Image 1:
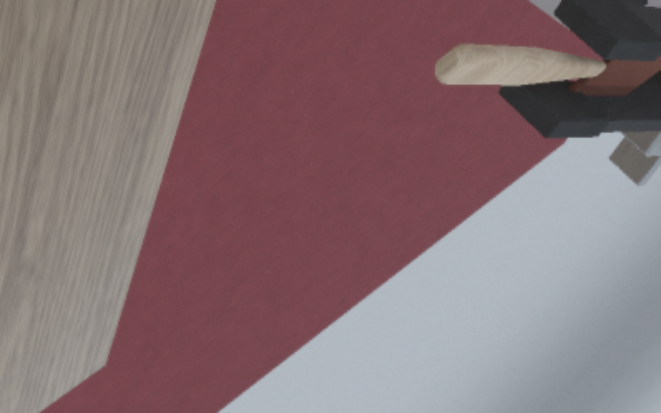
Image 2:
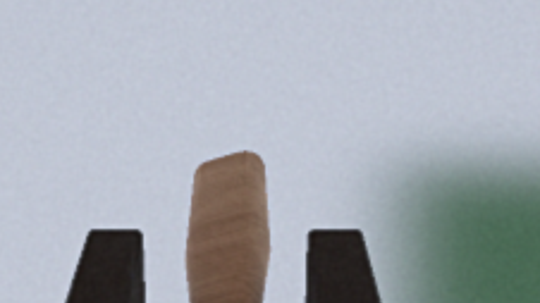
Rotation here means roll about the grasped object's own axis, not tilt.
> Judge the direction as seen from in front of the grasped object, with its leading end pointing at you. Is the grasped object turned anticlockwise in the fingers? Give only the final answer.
no

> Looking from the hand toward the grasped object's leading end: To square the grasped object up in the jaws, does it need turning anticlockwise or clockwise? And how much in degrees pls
clockwise, 17°

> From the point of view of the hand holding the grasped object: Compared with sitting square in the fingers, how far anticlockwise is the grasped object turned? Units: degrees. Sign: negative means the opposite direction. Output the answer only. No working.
17

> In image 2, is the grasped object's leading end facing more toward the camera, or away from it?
away

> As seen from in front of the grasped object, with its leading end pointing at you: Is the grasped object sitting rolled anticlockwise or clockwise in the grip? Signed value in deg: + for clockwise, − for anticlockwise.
17
